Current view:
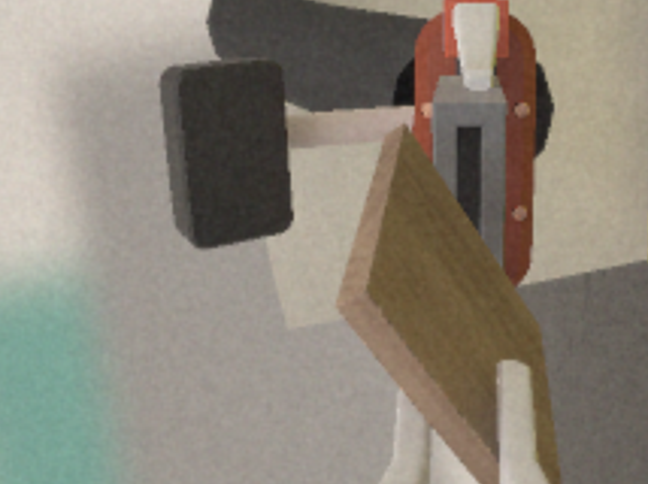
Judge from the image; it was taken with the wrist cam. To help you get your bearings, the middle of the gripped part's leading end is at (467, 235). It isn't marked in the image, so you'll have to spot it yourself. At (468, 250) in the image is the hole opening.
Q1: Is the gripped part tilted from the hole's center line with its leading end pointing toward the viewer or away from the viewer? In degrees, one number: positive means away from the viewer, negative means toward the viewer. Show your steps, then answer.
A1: If it were straight, the gripped part would be seen about 18° from end-on
It's seen about 26° from end-on
Its tail end leans 26 - 18 = 8° away from the viewer, so its leading end points toward the viewer
Answer: -8

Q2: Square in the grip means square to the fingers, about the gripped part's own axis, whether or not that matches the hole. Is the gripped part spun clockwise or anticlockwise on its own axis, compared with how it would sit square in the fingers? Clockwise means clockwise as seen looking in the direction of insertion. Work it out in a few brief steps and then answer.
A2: Across its leading end, its midline runs from (458, 240) to (477, 230)
Square in the fingers, that would run from (456, 235) to (478, 235)
So it's rolled about 31° anticlockwise
Answer: anticlockwise

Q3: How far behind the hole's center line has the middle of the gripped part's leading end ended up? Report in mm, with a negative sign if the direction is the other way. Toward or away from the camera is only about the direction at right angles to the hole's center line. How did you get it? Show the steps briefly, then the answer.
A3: Leading end at (467, 235), hole at (468, 250)
Gap along the axis ≈ 9.1 mm
Pushed straight in, it lands at (467, 221)
Its miss has a component of 28.5 px toward the viewer
Scale that way ≈ 4.49 px/mm
Offset = 28.5 / 4.49 = 6.3 mm
Answer: -6.3

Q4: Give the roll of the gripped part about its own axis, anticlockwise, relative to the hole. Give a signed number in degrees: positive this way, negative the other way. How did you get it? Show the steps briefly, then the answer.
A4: Across its leading end, its midline runs from (458, 240) to (477, 230)
Matched to the hole, that would run from (456, 235) to (478, 235)
So it's rolled about 31° anticlockwise
Answer: 31

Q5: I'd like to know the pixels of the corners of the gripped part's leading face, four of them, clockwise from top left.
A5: (385, 133), (405, 122), (539, 325), (521, 334)

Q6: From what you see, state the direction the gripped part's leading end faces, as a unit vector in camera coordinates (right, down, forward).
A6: [0.04, -0.43, 0.90]

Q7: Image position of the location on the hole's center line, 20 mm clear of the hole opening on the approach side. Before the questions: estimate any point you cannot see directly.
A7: (469, 285)

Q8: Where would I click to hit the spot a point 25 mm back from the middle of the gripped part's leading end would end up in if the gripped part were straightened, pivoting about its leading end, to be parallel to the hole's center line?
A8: (467, 282)
